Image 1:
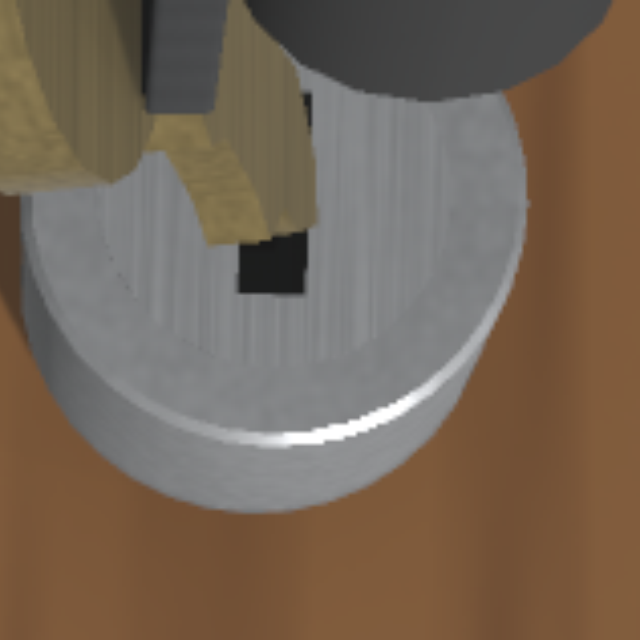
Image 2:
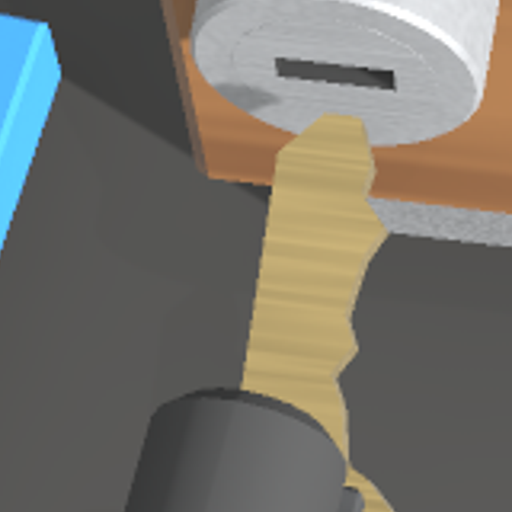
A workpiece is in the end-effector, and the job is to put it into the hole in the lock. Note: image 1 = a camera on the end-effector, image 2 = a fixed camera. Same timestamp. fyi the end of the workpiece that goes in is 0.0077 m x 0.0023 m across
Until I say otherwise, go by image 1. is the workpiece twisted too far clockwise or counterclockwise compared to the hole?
counterclockwise

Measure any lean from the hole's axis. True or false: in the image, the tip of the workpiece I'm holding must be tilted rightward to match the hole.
False

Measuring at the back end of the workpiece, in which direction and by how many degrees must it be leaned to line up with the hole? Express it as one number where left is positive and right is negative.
-18.0°

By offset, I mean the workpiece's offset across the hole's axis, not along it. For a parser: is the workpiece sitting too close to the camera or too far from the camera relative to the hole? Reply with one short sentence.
It is too close to the camera.
